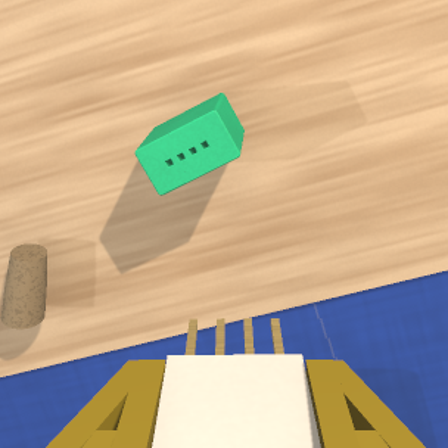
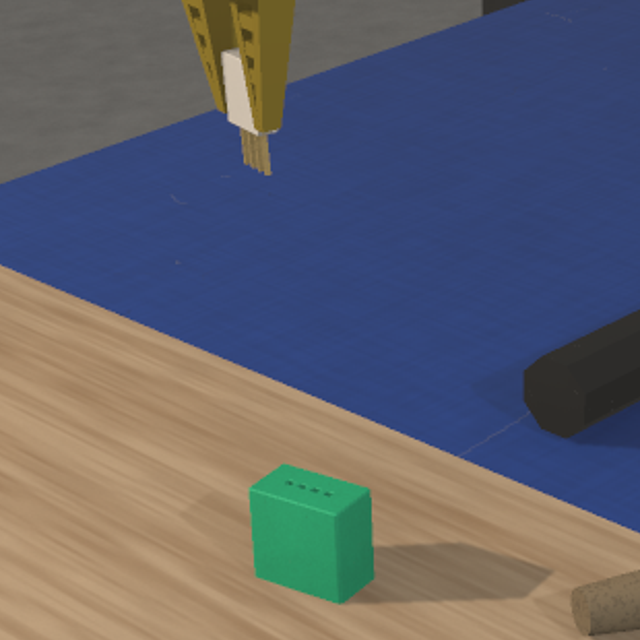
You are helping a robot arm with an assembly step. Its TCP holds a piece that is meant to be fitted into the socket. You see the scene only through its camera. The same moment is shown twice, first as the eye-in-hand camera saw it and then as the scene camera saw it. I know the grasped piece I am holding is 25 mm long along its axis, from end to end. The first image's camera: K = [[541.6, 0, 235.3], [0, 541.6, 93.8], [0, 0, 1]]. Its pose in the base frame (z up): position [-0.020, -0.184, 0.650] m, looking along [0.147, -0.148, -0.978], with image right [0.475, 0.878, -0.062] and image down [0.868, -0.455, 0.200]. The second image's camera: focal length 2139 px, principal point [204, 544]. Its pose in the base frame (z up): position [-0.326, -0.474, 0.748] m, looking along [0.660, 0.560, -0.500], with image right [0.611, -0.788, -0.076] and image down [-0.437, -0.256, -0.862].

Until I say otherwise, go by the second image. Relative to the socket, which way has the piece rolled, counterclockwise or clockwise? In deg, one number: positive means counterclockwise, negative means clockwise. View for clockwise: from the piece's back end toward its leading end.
-28
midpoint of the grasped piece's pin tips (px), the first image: [234, 322]
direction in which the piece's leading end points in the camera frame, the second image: [0.12, 0.89, 0.44]
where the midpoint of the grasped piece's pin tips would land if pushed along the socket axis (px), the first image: [251, 155]
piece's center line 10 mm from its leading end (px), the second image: [252, 123]
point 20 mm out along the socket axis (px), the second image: [304, 407]
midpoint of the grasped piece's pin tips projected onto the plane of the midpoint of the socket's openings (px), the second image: [276, 458]
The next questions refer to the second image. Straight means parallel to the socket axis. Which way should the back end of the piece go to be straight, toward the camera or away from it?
Toward the camera, by 4°.
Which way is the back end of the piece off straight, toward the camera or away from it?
Away from the camera, by 4°.
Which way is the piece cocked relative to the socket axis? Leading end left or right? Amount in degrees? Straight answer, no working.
right, 2°
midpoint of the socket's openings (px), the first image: [187, 154]
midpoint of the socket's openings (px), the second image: [309, 487]
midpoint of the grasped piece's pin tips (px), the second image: [257, 169]
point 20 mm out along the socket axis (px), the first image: [173, 182]
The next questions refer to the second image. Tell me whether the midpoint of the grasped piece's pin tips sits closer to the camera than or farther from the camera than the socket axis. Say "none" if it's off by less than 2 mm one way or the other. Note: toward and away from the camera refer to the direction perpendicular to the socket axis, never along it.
farther
